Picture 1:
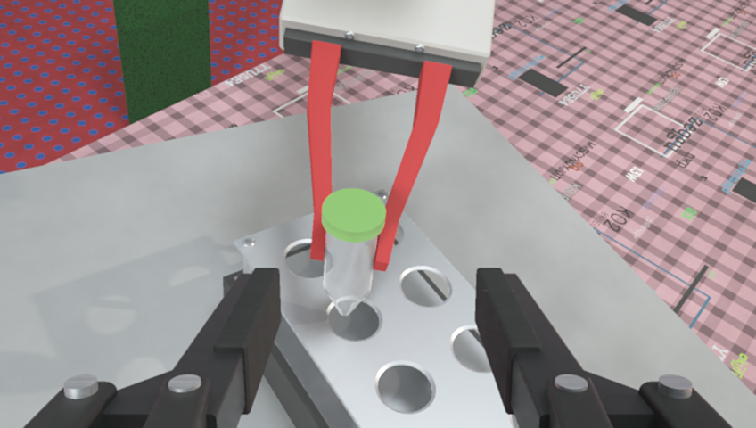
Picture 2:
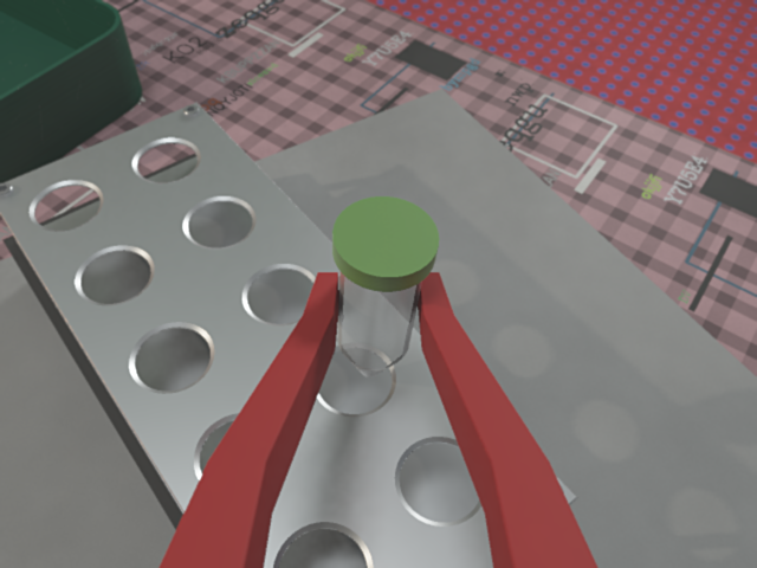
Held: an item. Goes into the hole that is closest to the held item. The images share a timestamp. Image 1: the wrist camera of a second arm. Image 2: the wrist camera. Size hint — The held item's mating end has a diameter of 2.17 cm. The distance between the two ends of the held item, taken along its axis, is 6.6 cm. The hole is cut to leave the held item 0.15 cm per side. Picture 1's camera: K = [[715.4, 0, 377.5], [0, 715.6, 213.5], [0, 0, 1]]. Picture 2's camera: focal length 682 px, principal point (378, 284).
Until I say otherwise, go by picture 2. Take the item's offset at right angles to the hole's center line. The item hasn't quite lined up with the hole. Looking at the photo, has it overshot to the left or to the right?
It has overshot to the right.
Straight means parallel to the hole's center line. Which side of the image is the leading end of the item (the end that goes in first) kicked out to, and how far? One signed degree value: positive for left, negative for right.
2°
